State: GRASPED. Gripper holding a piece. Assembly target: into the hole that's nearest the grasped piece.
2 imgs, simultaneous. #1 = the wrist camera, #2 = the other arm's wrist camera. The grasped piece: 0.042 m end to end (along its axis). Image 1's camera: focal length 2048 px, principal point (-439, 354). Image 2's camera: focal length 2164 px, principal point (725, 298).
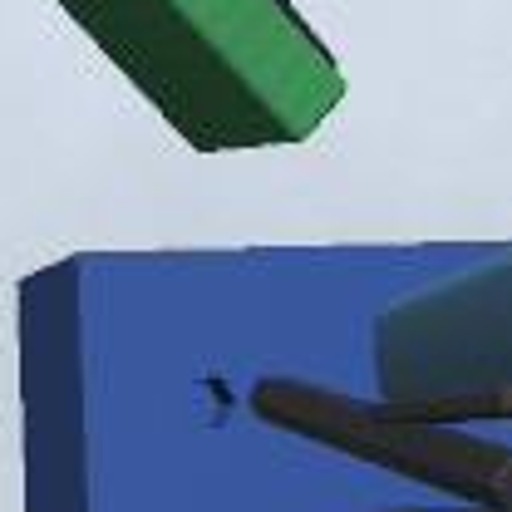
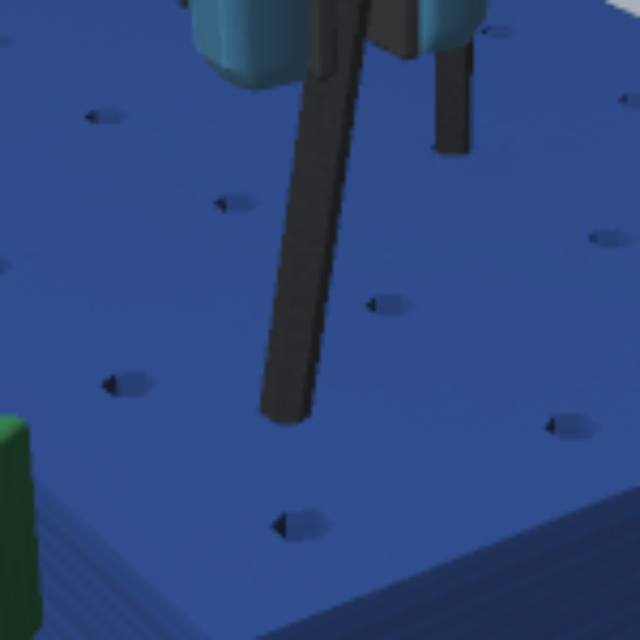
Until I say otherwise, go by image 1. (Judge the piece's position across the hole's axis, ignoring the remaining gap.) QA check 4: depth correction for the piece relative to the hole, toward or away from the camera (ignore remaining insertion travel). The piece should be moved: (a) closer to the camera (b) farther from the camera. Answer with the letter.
a
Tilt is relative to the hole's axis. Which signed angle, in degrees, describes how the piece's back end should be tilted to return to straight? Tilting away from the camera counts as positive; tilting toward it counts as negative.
+2°
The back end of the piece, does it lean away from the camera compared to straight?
No
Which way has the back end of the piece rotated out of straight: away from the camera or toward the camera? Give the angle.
Toward the camera, 2°
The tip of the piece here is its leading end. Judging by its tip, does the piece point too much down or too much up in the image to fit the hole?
up
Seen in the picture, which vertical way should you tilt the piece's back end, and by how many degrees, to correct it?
Up, 9°
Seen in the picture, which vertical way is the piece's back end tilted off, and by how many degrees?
Down, 9°
